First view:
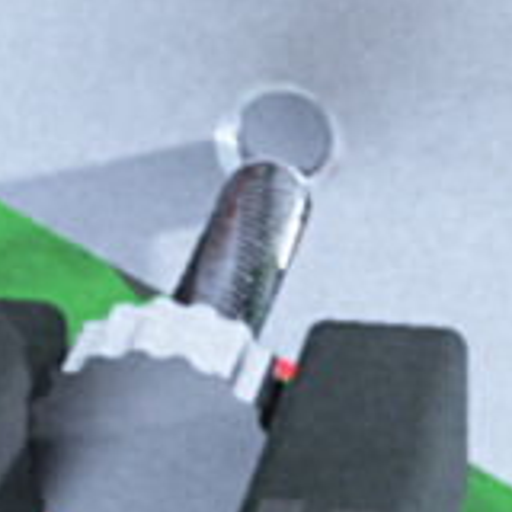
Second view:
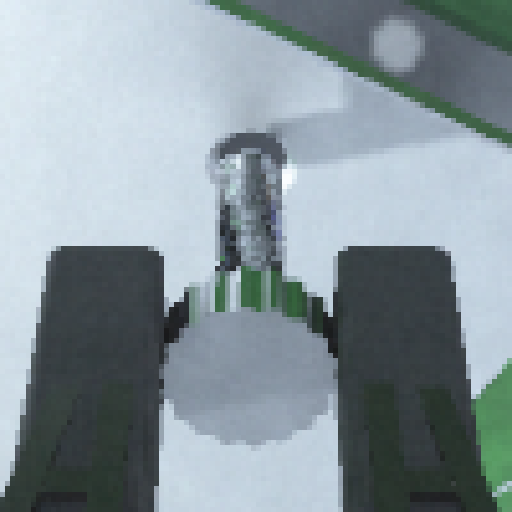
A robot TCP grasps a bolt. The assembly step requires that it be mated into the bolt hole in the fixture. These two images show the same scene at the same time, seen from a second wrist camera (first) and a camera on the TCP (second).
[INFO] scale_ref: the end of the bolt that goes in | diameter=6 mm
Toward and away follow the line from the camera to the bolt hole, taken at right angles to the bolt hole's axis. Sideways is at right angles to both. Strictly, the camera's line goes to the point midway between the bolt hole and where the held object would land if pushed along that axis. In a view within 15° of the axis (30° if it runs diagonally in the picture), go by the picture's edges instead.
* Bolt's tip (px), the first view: (268, 196)
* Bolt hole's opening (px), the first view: (280, 143)
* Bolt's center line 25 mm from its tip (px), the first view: (172, 413)
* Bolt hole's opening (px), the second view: (251, 166)
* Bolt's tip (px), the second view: (250, 174)
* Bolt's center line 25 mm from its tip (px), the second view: (249, 341)
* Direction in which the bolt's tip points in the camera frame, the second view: [0.00, -0.56, 0.83]
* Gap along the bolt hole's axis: 0.40 cm
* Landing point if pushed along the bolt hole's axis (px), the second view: (251, 149)
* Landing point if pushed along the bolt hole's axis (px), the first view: (280, 171)
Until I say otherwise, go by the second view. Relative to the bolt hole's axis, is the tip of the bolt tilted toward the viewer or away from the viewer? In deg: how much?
Away, 4.9°
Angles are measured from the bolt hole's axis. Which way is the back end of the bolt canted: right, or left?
It's canted right.
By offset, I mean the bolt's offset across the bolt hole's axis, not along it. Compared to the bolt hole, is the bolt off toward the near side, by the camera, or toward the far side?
Toward the near side, 2.0 mm.
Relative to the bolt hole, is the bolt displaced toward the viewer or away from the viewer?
Toward the viewer
